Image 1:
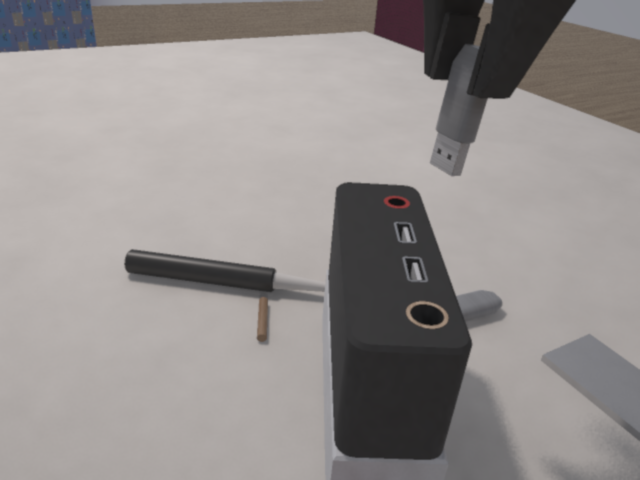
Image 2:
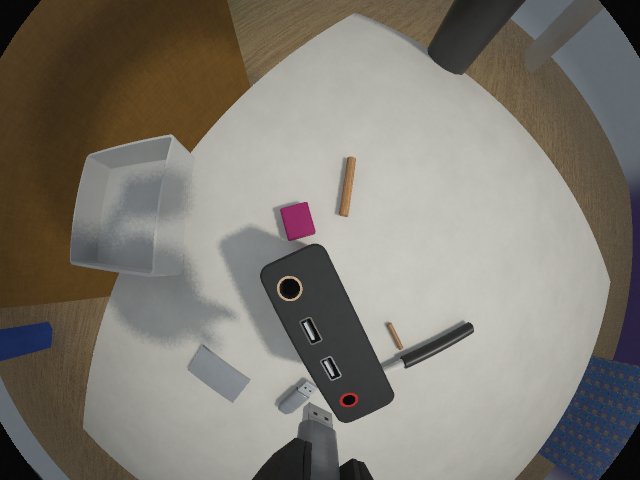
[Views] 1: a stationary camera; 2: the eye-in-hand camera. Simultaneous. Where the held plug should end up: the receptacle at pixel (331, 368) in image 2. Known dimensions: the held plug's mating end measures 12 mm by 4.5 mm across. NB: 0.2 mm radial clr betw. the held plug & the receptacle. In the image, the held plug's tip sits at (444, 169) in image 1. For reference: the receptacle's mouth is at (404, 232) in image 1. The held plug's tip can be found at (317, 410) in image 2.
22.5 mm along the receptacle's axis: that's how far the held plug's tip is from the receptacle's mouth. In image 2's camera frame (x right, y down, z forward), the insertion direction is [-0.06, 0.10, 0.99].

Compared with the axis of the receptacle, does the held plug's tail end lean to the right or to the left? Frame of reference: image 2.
left
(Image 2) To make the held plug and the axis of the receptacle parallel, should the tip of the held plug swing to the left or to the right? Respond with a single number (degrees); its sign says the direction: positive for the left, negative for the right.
+4
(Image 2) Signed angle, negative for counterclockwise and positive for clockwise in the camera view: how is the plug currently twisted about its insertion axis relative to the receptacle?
-28°
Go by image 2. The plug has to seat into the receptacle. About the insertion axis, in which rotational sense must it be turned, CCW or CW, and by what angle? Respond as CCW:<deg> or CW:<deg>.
CW:28
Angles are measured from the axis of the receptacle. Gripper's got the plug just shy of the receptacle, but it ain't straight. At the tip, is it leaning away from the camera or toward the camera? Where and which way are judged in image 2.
Toward
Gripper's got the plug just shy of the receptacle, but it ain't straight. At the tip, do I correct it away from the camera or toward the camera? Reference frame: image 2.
Away
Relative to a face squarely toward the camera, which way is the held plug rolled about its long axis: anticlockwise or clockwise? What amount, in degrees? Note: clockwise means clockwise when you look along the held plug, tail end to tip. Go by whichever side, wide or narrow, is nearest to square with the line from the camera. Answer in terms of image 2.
36° clockwise
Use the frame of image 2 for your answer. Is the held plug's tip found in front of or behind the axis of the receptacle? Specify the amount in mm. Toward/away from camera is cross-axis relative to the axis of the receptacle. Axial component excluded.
8.9 mm behind
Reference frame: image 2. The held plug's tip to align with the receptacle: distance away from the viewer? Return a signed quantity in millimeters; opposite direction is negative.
-8.9
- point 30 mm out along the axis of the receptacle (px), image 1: (418, 154)
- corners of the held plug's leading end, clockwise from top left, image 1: (429, 163), (438, 162), (461, 176), (451, 176)
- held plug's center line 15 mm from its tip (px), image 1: (456, 127)
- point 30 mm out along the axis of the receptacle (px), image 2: (339, 400)
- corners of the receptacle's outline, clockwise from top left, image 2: (321, 361), (330, 357), (340, 375), (331, 379)
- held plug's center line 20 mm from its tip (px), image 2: (317, 444)
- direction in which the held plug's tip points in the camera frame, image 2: [0.00, 0.00, 1.00]
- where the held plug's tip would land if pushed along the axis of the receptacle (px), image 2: (315, 385)
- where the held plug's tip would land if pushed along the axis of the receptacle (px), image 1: (433, 225)
